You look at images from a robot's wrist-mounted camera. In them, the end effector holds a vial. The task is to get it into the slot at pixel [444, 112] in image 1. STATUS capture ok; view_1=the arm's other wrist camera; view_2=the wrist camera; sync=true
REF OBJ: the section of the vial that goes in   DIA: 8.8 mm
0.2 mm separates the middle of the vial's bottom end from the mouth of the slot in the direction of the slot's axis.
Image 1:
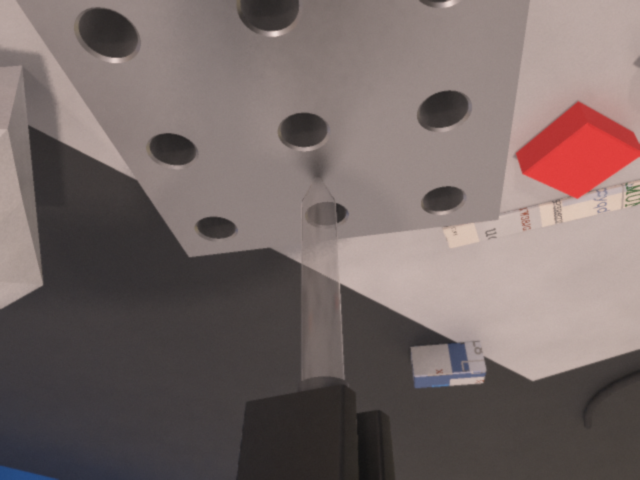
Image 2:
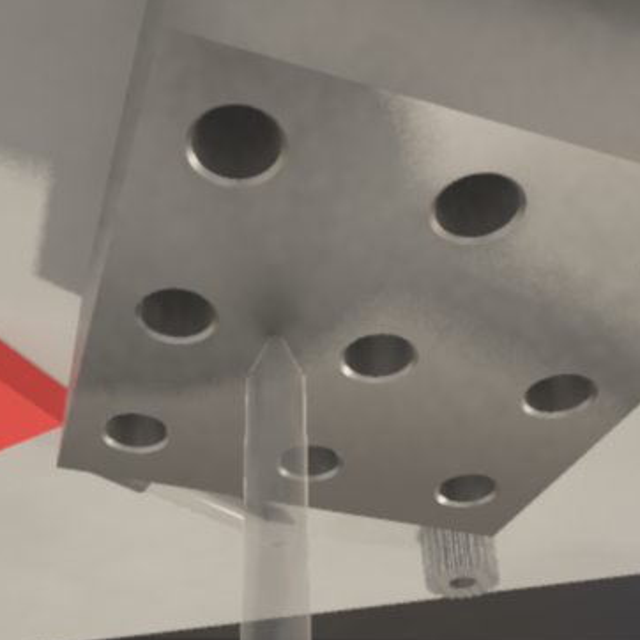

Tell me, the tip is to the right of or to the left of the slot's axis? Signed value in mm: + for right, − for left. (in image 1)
-32.5
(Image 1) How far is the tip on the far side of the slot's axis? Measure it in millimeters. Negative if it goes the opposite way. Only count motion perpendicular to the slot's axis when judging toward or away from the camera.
+17.7
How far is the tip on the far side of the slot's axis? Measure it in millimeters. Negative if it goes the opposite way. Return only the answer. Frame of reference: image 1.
+17.7
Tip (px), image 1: (317, 180)
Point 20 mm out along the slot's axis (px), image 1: (458, 177)
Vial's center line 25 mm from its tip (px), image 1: (319, 259)
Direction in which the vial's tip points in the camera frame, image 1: [-0.02, -0.82, 0.58]
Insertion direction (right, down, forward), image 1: [-0.02, -0.82, 0.58]
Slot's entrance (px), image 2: (309, 463)
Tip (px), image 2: (275, 339)
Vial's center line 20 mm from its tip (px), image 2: (275, 447)
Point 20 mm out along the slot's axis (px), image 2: (311, 560)
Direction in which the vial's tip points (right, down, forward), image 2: [0.00, -0.84, 0.55]
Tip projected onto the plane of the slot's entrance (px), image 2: (275, 338)
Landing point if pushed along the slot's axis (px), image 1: (317, 179)
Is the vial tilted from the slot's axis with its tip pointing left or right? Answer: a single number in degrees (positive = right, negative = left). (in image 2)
0
